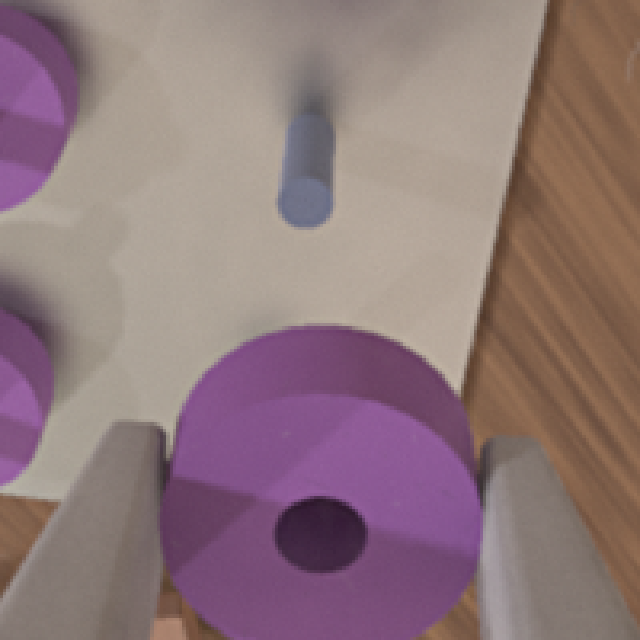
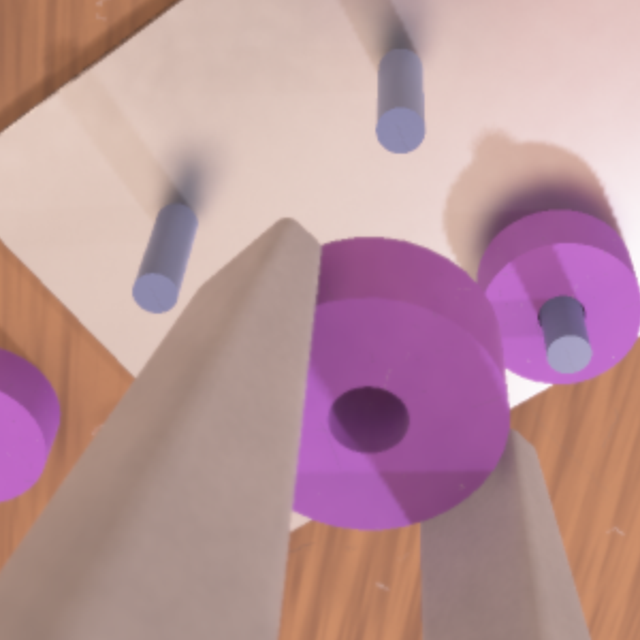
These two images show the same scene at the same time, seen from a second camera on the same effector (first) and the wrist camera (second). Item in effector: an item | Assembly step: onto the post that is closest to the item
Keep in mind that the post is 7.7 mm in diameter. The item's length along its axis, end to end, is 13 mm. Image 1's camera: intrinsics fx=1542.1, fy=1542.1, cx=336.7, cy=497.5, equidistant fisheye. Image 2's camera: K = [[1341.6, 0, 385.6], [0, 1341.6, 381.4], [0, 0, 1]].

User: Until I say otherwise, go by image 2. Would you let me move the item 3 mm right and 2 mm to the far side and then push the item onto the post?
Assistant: Yes. It's already straight, so go ahead.
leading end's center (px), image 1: (323, 457)
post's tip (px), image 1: (305, 203)
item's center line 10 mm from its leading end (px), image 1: (321, 514)
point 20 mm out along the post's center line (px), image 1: (301, 264)
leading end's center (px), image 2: (371, 352)
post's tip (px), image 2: (400, 131)
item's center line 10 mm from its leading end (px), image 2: (369, 402)
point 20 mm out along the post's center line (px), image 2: (400, 186)
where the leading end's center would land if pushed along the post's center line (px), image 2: (379, 120)
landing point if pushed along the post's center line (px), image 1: (331, 195)
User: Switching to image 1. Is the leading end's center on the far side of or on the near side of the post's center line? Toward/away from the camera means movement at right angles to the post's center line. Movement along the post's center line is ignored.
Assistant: near side
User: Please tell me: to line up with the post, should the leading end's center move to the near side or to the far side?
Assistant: far side
